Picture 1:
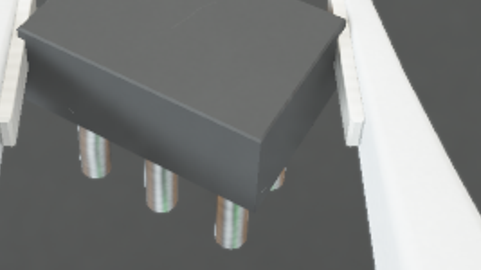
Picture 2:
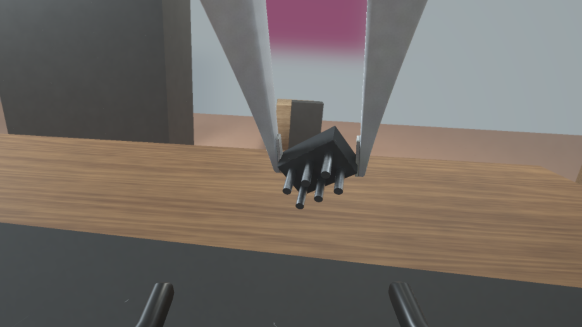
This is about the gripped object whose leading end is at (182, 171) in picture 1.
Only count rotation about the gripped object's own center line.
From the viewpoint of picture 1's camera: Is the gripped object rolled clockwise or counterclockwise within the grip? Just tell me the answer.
clockwise
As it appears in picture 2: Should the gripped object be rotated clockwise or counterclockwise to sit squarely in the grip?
clockwise
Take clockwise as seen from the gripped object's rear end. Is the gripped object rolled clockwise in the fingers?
yes
